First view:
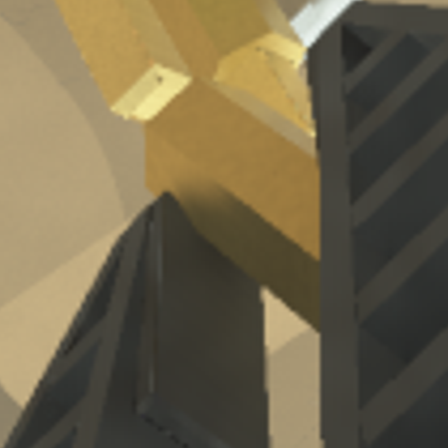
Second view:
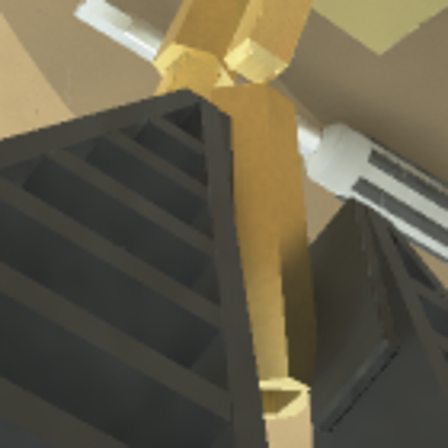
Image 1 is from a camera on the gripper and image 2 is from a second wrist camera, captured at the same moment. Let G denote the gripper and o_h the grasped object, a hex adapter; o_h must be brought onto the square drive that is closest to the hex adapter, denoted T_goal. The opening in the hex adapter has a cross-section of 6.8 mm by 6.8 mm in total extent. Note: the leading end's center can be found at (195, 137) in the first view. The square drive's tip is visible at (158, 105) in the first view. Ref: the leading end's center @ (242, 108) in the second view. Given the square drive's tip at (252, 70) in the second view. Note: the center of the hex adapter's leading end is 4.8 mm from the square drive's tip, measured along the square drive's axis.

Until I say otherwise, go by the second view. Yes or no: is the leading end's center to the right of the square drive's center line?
yes

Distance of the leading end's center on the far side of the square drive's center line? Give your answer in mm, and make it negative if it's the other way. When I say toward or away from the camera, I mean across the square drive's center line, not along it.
1.6

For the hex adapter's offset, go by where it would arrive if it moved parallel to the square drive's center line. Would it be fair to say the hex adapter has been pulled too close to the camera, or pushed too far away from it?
pushed

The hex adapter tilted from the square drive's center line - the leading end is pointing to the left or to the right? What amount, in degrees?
left, 21.7°

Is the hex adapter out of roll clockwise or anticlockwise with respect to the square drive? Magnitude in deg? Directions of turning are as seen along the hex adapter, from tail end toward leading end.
anticlockwise, 6.8°

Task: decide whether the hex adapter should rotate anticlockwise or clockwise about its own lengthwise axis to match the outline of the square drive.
clockwise

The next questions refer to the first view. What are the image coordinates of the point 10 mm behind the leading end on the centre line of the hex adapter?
(255, 182)

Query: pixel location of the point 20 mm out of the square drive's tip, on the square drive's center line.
(247, 270)

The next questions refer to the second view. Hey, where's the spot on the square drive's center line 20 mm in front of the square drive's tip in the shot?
(197, 202)

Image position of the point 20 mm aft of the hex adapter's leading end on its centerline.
(252, 261)

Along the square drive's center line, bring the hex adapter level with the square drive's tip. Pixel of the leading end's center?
(254, 79)

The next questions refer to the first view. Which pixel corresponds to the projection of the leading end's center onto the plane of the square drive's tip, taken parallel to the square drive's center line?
(174, 100)
